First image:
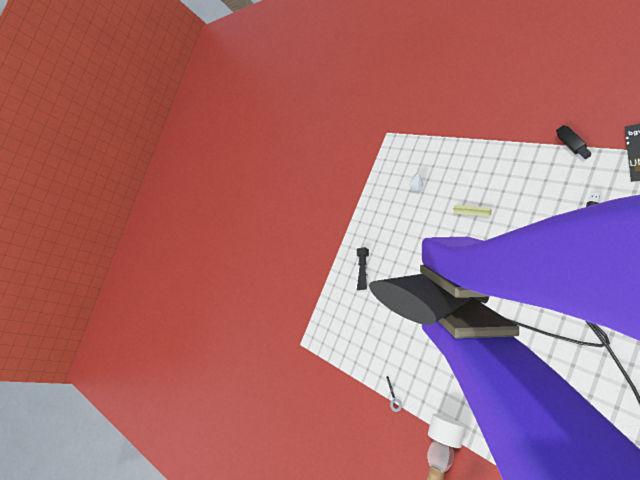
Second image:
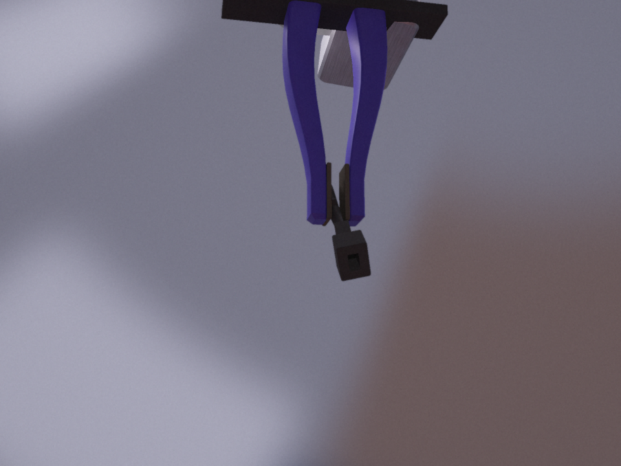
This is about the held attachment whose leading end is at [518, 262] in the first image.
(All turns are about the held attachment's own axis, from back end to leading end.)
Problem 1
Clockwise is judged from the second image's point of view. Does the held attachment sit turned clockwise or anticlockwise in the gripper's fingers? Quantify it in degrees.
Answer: 16° anticlockwise
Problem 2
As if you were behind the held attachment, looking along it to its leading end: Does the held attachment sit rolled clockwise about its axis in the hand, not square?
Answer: Yes
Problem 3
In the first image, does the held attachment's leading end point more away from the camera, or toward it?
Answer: Away
